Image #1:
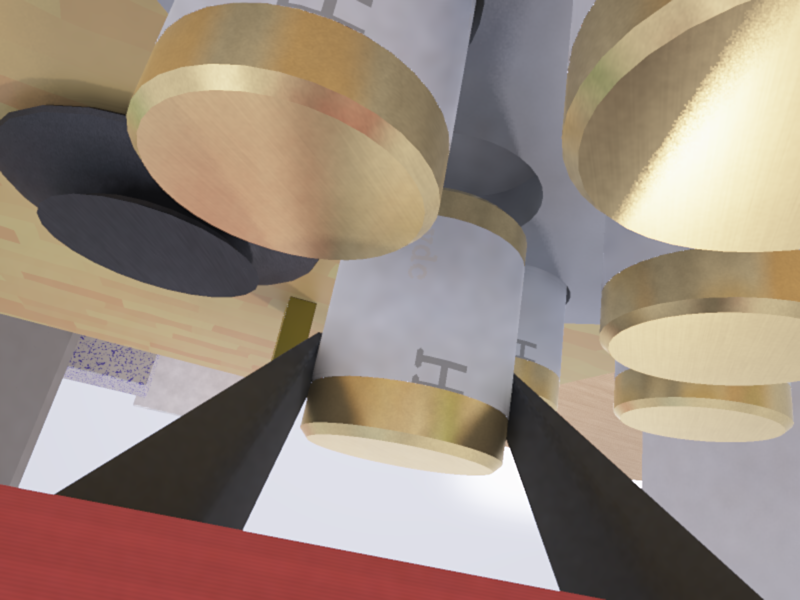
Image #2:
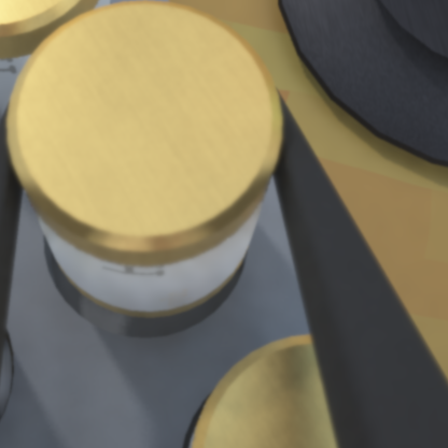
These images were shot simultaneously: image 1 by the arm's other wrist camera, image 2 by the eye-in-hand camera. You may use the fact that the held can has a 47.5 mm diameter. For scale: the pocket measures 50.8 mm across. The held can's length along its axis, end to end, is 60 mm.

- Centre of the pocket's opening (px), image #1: (449, 192)
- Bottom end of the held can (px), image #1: (438, 232)
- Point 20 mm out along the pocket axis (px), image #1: (438, 256)
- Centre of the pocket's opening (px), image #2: (146, 235)
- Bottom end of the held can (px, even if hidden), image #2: (150, 218)
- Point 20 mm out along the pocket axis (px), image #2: (144, 210)
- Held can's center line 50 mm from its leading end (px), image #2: (146, 136)
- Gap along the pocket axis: 12.8 mm
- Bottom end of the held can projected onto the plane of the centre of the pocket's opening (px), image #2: (151, 233)
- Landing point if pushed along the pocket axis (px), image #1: (445, 192)
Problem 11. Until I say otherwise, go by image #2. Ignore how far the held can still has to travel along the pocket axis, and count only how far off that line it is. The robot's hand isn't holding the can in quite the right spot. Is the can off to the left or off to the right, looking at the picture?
It's off to the right.
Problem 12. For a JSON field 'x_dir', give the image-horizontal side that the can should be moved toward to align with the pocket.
left
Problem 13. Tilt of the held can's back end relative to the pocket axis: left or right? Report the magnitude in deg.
0°
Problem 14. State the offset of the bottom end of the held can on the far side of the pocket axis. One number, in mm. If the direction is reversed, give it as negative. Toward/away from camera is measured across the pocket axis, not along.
+0.3
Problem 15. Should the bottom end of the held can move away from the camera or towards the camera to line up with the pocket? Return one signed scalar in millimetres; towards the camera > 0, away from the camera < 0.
+0.3
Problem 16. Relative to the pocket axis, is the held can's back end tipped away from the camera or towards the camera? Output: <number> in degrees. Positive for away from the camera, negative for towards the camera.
0
